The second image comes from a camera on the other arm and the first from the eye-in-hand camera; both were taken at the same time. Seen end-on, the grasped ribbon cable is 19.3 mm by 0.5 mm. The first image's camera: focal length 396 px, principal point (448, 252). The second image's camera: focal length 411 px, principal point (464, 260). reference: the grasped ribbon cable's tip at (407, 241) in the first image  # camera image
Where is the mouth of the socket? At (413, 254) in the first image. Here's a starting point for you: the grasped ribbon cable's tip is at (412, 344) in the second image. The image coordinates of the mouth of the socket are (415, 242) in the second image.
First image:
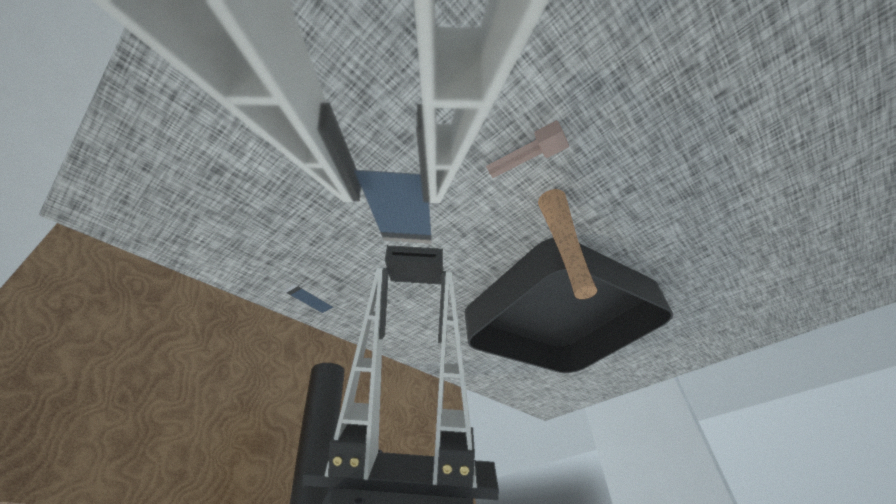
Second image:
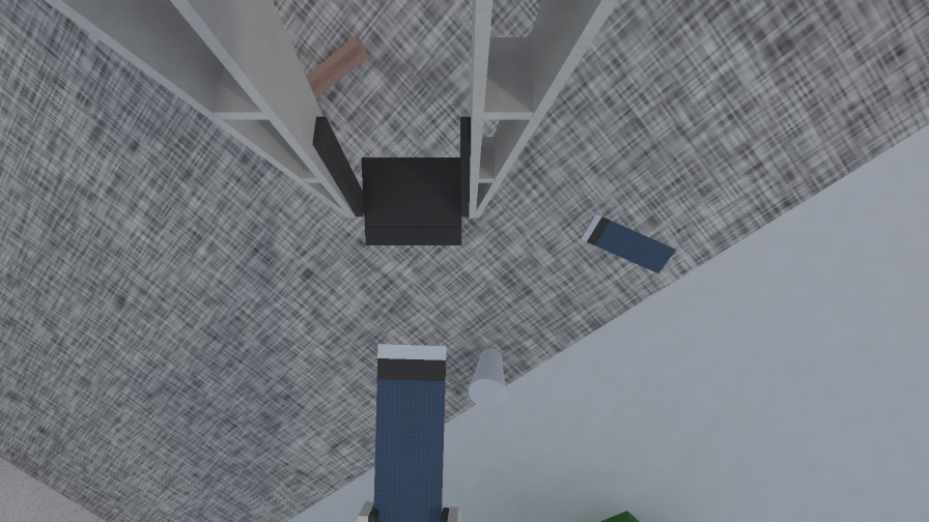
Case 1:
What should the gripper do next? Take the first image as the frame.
Swing the grasped ribbon cable's rear end 12 deg to the far side, pivoting on its tip. Move the grasped ribbon cable 1.8 mm right and 9.3 mm to the far side. Then push it straight in.

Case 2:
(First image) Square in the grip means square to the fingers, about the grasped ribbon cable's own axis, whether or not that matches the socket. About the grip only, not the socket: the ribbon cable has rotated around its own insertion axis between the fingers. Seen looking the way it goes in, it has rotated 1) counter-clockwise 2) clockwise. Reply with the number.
2

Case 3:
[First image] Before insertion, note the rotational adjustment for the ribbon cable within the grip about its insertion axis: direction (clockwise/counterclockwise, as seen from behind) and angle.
Counterclockwise, 3°
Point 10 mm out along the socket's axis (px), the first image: (412, 243)
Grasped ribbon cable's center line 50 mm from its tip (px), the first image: (393, 184)
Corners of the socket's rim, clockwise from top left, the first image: (392, 251), (435, 253), (435, 257), (392, 254)
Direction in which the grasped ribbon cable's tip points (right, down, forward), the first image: [-0.02, 0.30, 0.96]
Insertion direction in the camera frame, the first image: [0.00, 0.49, 0.87]
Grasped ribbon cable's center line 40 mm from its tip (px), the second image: (408, 485)
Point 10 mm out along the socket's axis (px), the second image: (416, 276)
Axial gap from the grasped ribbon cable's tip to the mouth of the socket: 27.6 mm
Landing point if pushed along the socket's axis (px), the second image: (409, 249)
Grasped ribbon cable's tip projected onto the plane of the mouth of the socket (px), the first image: (412, 272)
